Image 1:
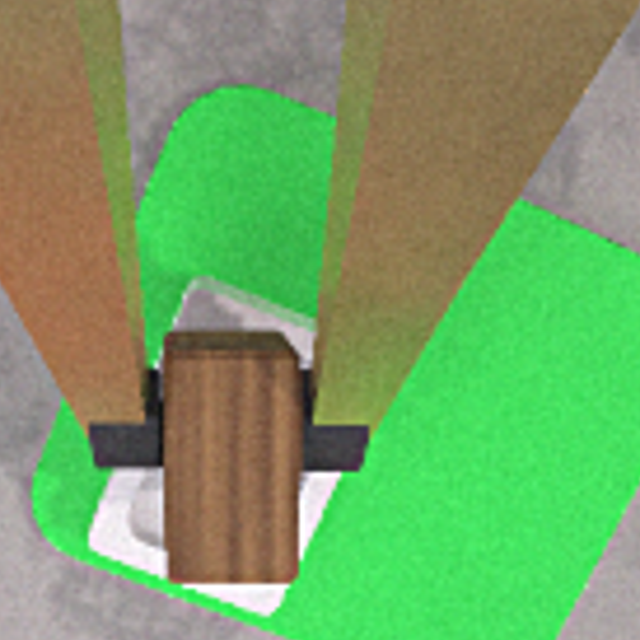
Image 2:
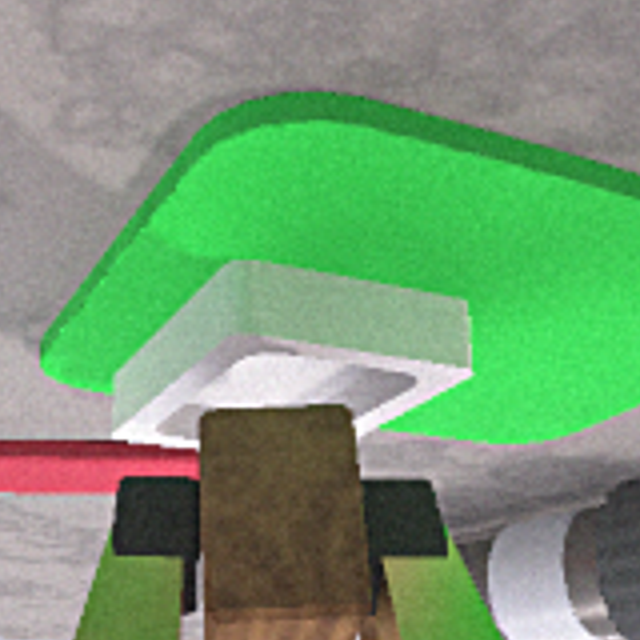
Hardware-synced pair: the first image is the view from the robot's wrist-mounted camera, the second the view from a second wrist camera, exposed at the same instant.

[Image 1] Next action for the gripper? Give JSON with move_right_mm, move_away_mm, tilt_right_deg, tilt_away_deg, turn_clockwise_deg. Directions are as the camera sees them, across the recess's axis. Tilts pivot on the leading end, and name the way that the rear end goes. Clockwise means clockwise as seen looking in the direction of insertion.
{"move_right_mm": 1.4, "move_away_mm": 5.8, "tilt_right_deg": -3, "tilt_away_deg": 8, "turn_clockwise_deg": 22}
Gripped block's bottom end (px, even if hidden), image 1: x=223, y=435
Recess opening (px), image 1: x=234, y=458
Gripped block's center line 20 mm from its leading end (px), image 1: x=232, y=468
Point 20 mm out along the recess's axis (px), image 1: x=234, y=512
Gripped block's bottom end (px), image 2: x=269, y=456
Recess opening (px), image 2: x=278, y=407
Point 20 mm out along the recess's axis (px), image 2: x=279, y=579
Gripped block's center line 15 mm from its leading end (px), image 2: x=278, y=588
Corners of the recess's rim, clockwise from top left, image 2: x=145, y=434, x=253, y=349, x=432, y=377, x=297, y=452
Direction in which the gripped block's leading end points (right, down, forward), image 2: [-0.02, -0.90, 0.43]
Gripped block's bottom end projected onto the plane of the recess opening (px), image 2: x=268, y=392
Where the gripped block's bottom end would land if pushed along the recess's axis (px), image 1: x=224, y=417
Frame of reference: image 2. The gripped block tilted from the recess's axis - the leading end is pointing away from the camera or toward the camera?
Away
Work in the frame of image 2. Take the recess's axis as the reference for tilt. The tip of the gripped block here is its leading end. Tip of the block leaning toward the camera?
No
